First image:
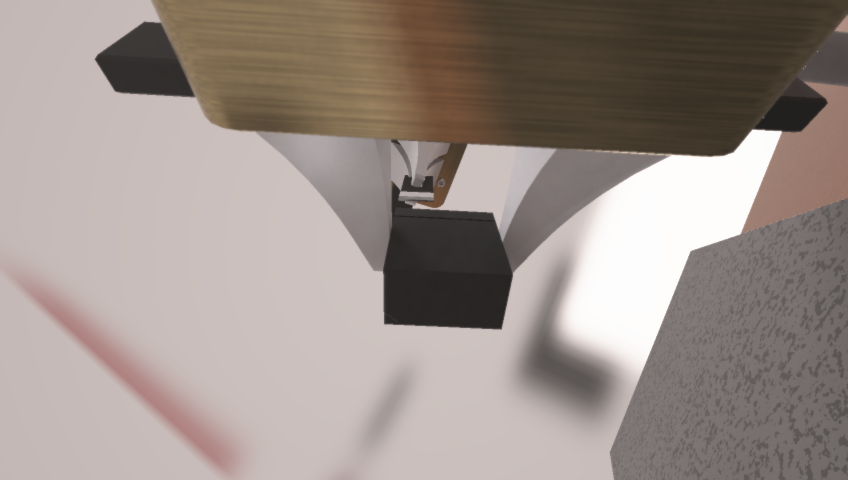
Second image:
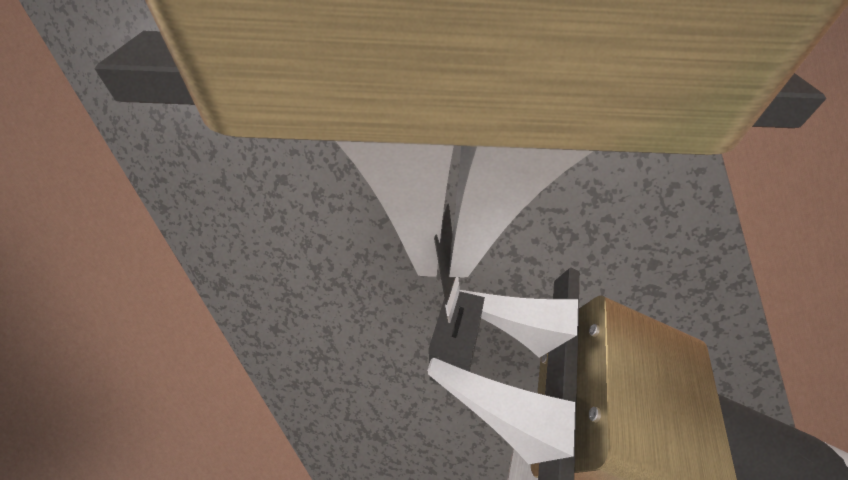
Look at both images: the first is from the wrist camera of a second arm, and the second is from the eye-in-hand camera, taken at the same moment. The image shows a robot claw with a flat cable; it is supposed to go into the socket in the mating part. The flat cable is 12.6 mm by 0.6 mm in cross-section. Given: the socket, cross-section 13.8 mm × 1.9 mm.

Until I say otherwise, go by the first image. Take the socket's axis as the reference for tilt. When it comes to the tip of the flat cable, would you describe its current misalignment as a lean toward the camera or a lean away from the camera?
Toward
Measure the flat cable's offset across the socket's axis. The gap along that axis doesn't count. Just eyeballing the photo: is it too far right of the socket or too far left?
It's too far left.
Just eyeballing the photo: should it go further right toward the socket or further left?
It should go further right.
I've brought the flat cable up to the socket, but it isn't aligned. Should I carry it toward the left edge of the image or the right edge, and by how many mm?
The right edge, 9 mm
